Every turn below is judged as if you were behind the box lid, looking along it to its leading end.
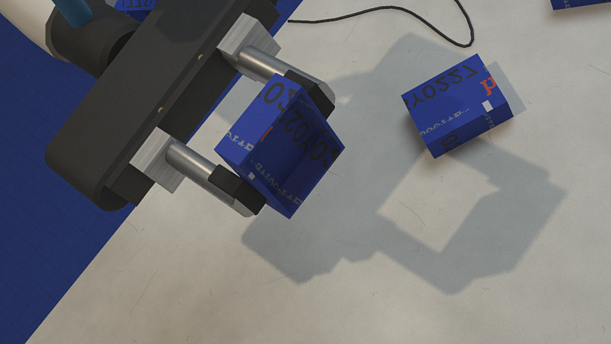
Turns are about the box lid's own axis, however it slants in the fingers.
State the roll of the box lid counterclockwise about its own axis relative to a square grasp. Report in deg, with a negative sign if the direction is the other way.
3
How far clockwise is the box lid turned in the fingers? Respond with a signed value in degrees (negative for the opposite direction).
-3
